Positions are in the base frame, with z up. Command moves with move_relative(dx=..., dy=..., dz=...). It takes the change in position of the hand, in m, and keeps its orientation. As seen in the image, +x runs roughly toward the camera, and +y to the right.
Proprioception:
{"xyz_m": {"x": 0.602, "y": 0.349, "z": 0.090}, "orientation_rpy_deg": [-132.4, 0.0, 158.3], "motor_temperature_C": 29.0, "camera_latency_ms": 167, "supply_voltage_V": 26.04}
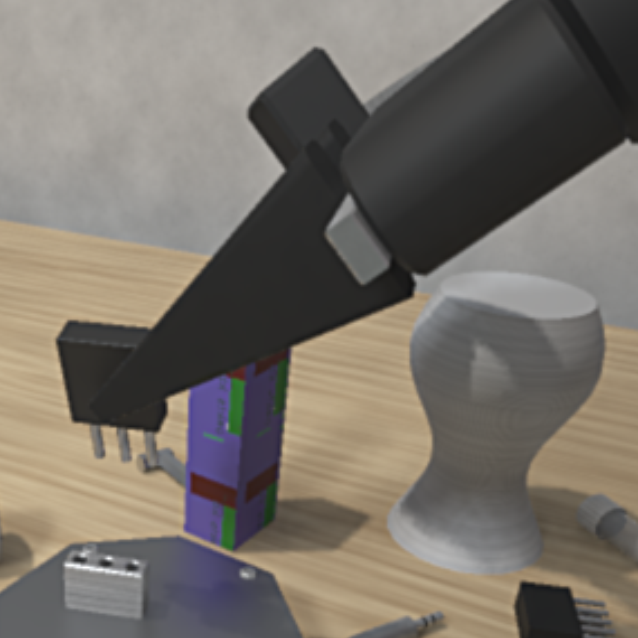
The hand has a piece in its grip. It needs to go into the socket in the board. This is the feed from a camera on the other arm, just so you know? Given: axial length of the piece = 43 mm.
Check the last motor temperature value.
29.0 C
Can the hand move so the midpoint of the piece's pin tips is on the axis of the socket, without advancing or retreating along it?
move_relative(dx=0.007, dy=-0.006, dz=0.000)
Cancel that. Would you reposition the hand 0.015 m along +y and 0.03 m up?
move_relative(dx=0.000, dy=0.015, dz=0.030)
